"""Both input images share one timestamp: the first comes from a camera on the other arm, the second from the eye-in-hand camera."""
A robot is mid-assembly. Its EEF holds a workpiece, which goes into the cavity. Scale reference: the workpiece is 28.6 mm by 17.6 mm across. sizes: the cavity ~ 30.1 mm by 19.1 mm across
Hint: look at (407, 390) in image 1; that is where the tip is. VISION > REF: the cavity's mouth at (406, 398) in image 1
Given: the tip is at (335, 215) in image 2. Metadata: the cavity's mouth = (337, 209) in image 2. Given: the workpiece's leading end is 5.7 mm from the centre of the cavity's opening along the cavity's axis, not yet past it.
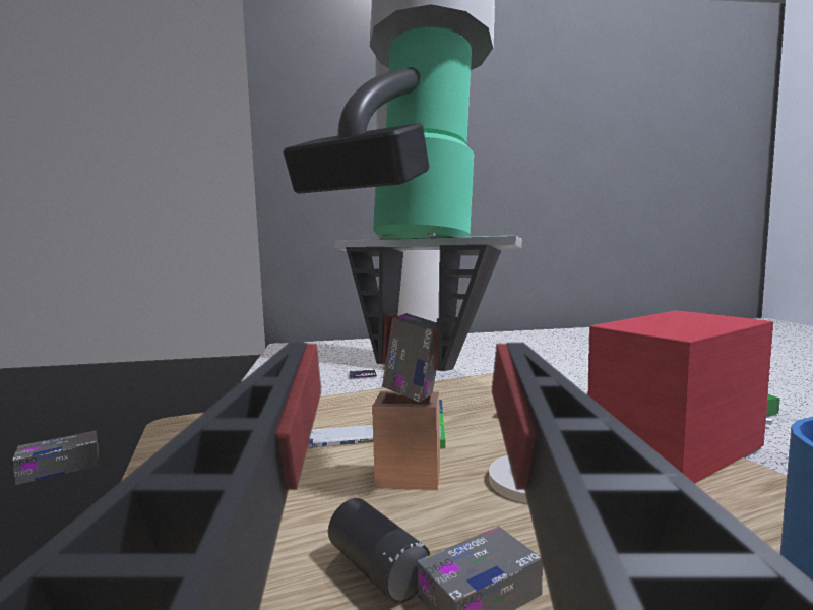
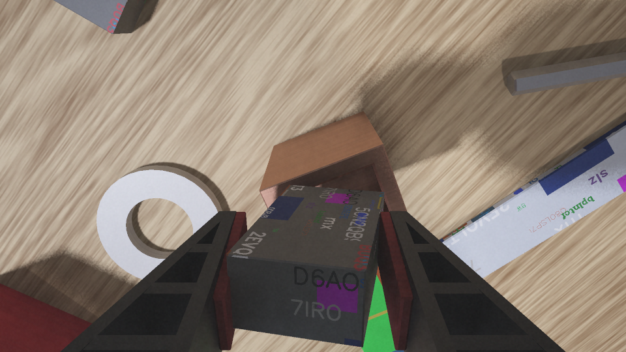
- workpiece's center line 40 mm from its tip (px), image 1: (417, 333)
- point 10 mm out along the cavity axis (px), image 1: (406, 383)
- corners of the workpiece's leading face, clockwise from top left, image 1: (381, 387), (395, 379), (432, 393), (420, 402)
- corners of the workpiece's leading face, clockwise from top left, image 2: (289, 184), (384, 191), (381, 246), (290, 237)
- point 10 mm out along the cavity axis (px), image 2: (338, 223)
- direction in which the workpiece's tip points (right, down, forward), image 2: [0.22, -0.28, 0.93]
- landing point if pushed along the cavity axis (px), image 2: (334, 208)
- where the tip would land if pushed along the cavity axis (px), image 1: (407, 398)
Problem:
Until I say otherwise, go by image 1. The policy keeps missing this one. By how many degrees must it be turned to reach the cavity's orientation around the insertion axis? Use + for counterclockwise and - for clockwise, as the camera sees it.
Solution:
22°
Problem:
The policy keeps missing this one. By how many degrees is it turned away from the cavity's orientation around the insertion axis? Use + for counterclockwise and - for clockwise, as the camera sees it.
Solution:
-22°
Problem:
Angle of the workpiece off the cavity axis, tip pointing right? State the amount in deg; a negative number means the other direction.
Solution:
-10
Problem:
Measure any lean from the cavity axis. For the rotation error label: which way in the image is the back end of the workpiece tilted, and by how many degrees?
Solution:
Right, 10°
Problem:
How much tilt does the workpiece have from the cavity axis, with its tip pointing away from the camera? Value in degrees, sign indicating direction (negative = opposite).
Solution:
8
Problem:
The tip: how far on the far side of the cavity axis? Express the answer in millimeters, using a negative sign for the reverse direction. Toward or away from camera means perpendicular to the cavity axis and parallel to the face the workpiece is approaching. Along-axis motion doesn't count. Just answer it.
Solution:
-0.9
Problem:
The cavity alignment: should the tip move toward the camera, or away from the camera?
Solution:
away
